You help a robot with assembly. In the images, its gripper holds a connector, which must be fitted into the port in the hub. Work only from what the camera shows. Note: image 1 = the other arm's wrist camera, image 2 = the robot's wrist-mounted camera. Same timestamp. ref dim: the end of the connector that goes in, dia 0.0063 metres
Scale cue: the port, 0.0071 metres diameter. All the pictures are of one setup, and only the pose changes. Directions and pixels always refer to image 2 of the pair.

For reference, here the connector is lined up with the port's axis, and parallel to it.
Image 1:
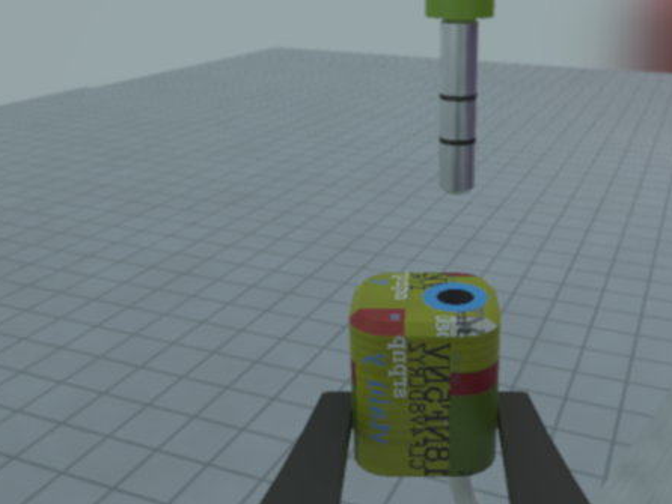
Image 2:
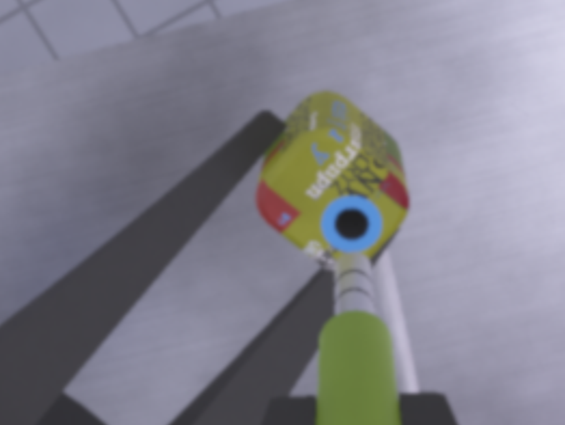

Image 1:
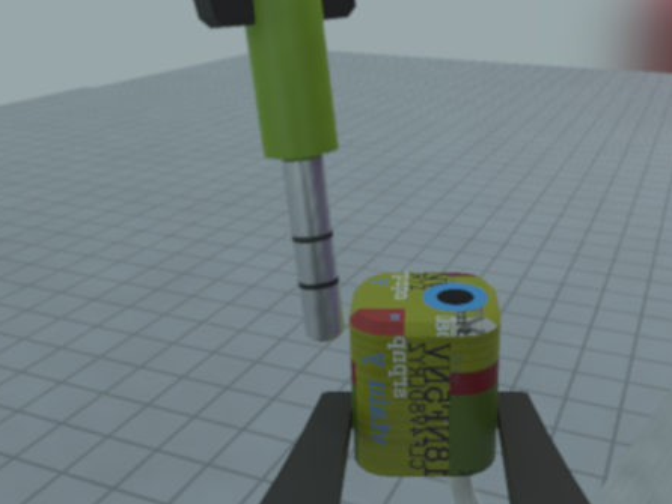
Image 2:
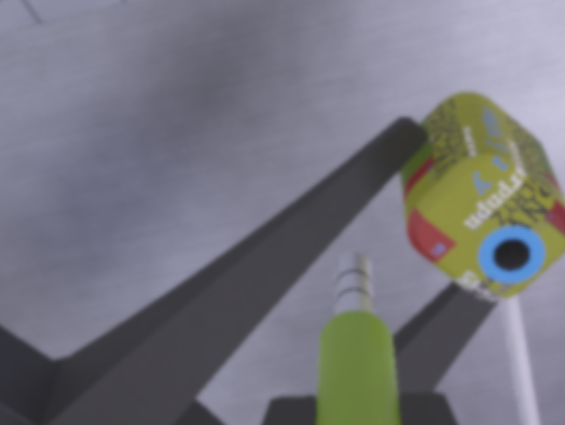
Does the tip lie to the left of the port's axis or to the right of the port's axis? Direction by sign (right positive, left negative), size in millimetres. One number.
-29

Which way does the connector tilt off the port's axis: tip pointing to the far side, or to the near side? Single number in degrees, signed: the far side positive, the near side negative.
+8
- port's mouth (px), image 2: (511, 254)
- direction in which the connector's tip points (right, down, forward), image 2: [0.01, -0.29, 0.96]

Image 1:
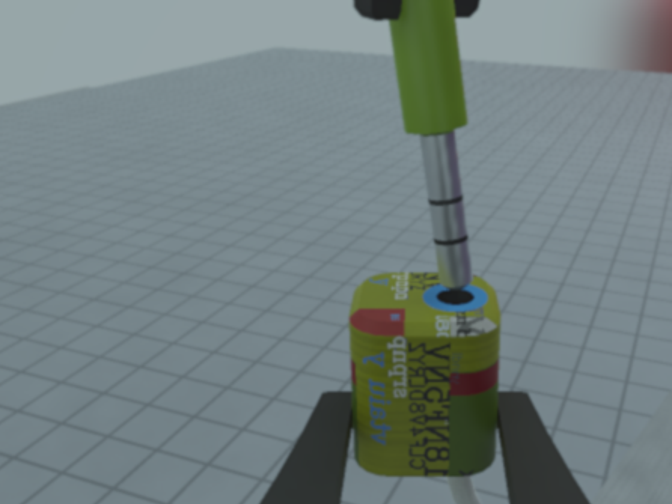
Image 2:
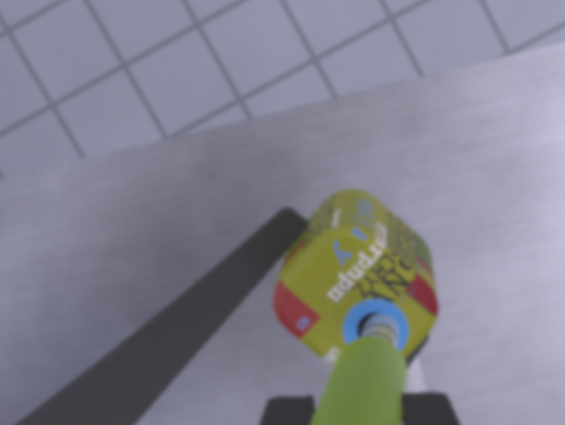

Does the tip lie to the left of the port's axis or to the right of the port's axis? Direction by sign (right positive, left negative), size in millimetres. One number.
+1

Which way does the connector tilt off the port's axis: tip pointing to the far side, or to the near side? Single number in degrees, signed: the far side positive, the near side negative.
+8
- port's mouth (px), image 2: (375, 330)
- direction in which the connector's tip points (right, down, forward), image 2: [0.11, -0.05, 0.99]

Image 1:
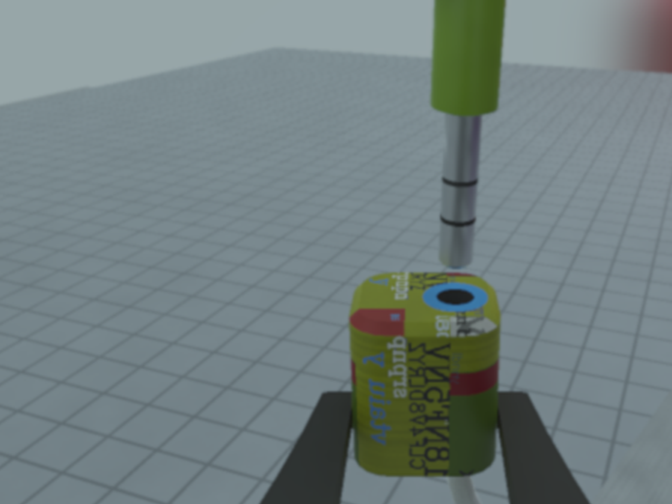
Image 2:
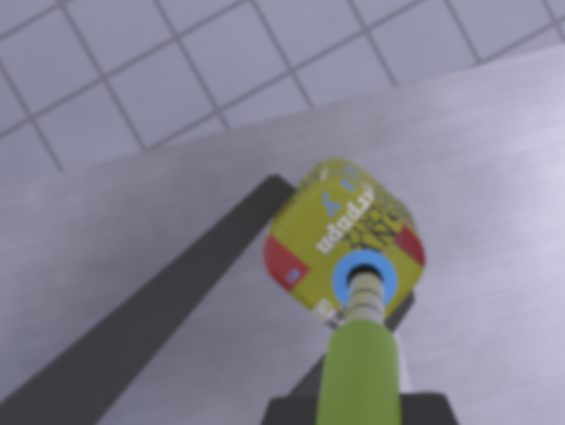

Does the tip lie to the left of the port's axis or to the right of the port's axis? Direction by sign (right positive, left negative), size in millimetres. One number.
0

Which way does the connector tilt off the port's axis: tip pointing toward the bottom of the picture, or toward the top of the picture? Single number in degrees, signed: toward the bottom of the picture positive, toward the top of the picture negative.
-5
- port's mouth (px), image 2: (364, 281)
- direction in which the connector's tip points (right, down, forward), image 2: [0.06, -0.20, 0.98]

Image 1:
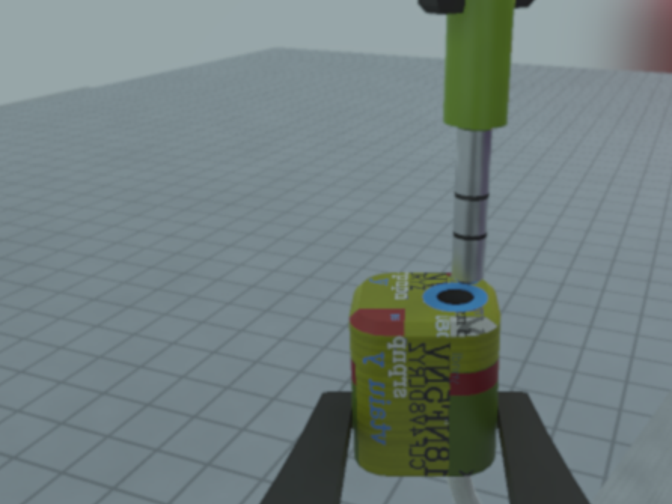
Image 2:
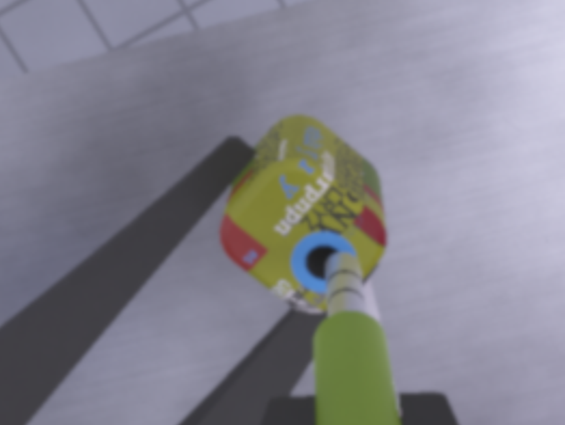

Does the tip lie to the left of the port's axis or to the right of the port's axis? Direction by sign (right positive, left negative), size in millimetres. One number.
+3

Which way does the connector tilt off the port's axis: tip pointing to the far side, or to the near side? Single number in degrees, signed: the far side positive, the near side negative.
0
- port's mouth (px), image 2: (324, 262)
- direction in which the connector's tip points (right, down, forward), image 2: [-0.02, -0.29, 0.96]

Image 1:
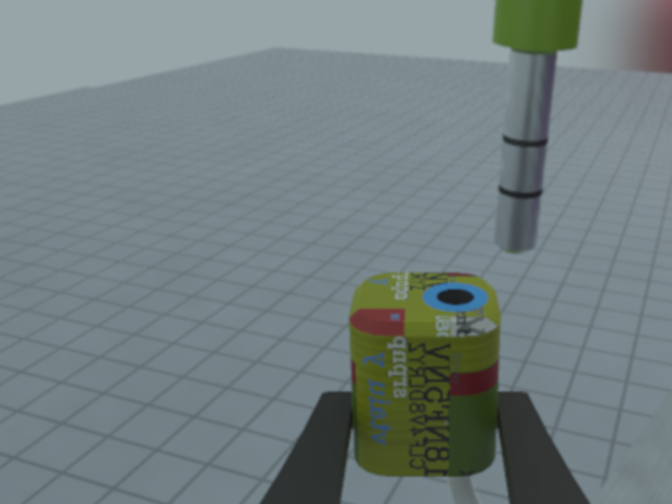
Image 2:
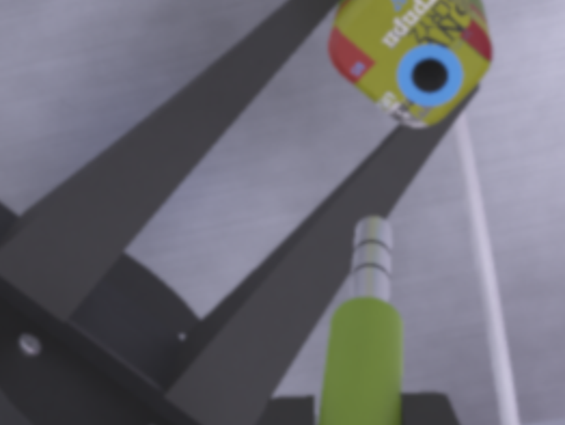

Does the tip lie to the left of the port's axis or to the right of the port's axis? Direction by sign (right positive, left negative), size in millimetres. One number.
-9

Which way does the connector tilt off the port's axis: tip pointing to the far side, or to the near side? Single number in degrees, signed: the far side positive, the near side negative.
-4
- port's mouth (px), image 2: (429, 75)
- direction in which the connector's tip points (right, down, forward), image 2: [0.08, -0.43, 0.90]
